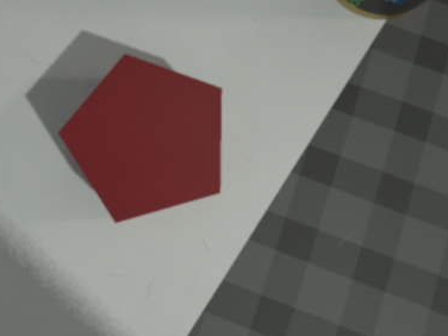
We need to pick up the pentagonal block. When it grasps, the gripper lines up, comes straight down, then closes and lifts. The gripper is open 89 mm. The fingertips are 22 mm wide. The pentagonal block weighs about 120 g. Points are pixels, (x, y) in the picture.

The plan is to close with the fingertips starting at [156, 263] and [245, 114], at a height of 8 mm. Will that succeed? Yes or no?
No
